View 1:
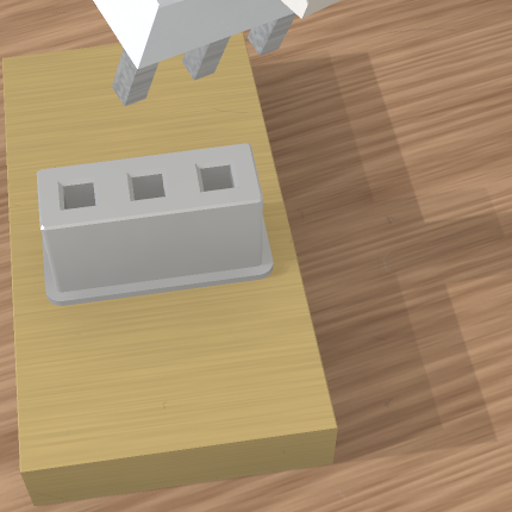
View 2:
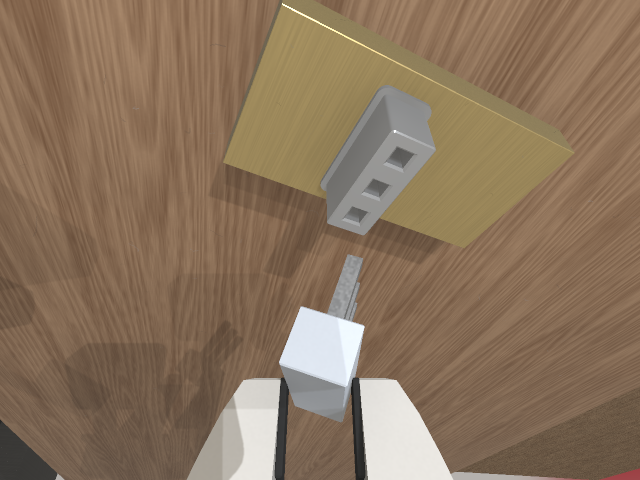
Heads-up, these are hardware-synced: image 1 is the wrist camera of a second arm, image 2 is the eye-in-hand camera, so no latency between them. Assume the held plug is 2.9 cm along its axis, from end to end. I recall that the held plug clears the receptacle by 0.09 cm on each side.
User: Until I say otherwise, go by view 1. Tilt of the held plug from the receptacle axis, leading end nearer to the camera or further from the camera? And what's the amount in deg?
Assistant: 13 degrees further
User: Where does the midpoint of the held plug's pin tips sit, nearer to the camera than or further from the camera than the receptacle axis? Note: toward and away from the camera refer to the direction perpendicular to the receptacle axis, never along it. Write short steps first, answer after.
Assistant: View 1: leading end at (197, 67), receptacle at (148, 184)
View 2: leading end at (352, 284), receptacle at (376, 190)
Let g be the gap along the axis, d the offset away from view 1's camera, and s the offset to the right in view 1
s ≈ 9.5 mm
In view 1 it looks 16.0 mm out along the axis: 0.68 g + 0.74 d - 0.03 s = 16.0
In view 2 it looks -9.2 mm across the axis (right is positive): 0.76 d - 0.65 s = -9.2
Solving: g = 28.3 mm, d = -4.0 mm
Answer: nearer
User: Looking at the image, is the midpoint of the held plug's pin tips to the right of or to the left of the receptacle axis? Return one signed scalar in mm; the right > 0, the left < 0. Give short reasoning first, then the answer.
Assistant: Leading end at (197, 67), receptacle at (148, 184)
Gap along the axis ≈ 28.4 mm
Pushed straight in, it lands at (205, 196)
Its miss has a component of 55.9 px to the right
Scale that way ≈ 5.85 px/mm
Offset = 55.9 / 5.85 = 9.6 mm
Answer: 9.6
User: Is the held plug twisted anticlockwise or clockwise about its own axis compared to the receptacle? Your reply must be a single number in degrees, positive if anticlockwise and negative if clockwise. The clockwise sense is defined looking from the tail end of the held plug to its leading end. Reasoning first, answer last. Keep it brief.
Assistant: Across its leading end, its midline runs from (191, 57) to (204, 76)
Matched to the receptacle, that would run from (196, 56) to (199, 77)
So it's rolled about 26° anticlockwise
Answer: 26
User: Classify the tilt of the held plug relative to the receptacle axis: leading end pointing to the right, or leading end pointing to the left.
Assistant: left
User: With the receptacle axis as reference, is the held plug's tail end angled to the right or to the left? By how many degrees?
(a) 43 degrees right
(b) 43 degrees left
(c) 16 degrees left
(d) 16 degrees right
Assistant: d
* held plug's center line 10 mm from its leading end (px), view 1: (216, 23)
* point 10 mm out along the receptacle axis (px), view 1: (142, 142)
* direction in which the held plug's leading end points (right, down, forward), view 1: [-0.26, 0.37, 0.89]
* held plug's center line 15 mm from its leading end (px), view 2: (334, 338)
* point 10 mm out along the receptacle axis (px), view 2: (380, 214)
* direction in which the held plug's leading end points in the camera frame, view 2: [0.32, -0.80, 0.51]
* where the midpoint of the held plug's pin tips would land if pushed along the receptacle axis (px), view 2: (347, 206)
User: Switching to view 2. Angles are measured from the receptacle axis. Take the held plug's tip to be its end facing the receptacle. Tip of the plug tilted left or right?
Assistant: Right
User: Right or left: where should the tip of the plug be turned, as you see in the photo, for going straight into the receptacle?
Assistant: left
